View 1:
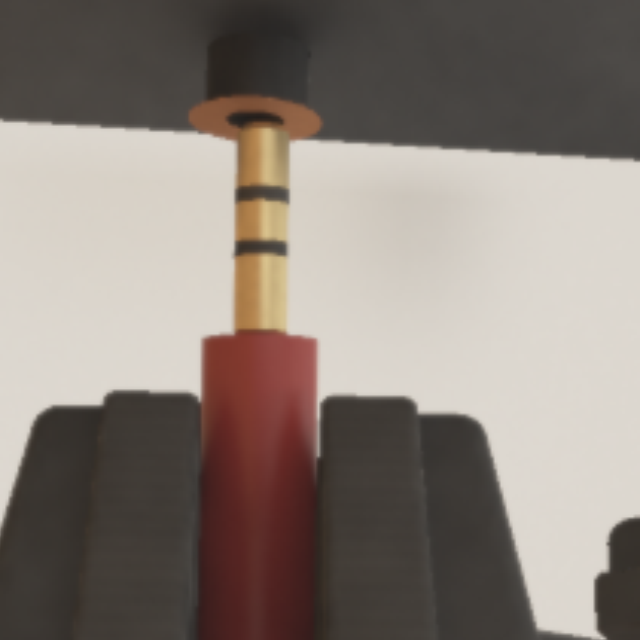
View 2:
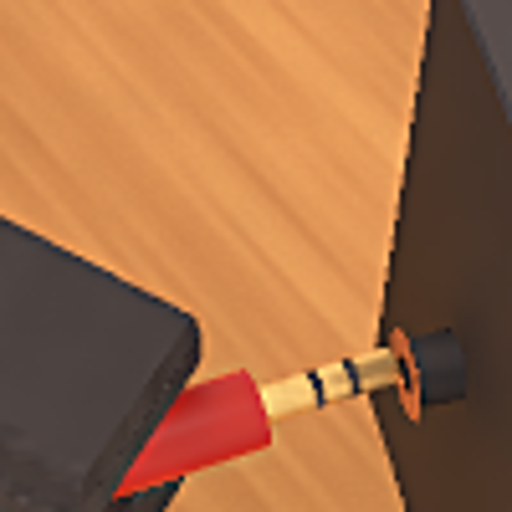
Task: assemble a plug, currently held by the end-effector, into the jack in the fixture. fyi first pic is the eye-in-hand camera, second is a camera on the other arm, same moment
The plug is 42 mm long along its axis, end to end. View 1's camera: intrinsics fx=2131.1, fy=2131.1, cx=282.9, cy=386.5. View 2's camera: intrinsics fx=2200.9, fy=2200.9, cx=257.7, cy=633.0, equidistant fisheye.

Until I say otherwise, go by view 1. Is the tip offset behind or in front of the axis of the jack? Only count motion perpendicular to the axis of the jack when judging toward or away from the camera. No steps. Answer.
In front
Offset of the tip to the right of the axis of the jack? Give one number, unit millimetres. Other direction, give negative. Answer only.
0.5
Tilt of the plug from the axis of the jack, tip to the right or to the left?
Left
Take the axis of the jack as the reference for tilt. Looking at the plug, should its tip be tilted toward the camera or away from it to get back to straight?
away
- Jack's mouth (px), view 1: (255, 120)
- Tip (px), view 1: (263, 126)
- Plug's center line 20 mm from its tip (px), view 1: (258, 432)
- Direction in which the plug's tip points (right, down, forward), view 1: [0.01, -1.00, 0.09]
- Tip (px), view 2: (395, 363)
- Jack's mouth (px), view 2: (406, 374)
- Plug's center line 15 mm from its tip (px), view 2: (244, 412)
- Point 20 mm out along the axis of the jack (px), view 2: (194, 420)
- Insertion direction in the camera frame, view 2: [0.97, -0.22, 0.13]
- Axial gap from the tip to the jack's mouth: 0.8 mm
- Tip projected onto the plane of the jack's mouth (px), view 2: (403, 361)
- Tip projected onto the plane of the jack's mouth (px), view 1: (263, 114)
